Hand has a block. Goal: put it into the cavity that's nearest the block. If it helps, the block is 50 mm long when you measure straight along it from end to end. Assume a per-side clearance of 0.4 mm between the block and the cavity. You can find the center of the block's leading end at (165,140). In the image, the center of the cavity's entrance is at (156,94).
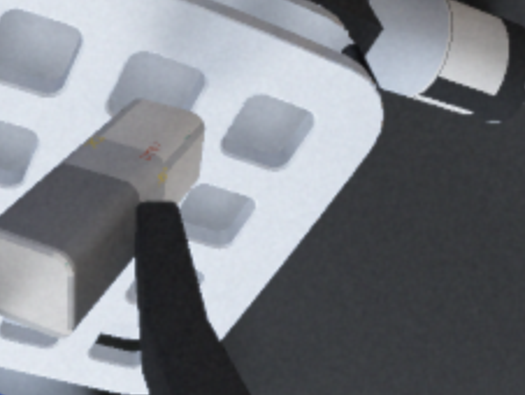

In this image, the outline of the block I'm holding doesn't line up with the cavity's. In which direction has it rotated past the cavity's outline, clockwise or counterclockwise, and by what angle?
Counterclockwise, 22°.
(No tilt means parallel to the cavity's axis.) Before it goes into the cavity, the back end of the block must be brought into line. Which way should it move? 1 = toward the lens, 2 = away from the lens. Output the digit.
2
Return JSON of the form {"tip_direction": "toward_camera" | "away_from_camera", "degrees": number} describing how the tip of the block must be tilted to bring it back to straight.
{"tip_direction": "toward_camera", "degrees": 14}
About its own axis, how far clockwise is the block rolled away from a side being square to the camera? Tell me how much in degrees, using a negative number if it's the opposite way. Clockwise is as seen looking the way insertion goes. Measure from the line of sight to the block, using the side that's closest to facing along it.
-34
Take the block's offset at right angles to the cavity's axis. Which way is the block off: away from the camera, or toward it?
away
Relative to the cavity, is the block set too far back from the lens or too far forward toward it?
Too far back from the lens, 3 mm.
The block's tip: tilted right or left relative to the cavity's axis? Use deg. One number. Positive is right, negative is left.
26
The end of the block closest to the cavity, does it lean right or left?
It leans right.
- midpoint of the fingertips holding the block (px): (61,237)
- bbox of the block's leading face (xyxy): [128, 97, 204, 184]
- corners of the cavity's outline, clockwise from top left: (134,48), (212,75), (176,137), (102,113)
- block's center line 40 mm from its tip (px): (57,251)
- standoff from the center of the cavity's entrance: 12 mm
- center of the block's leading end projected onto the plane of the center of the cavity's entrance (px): (160,104)
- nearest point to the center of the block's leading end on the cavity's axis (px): (160,130)
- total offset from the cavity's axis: 3 mm
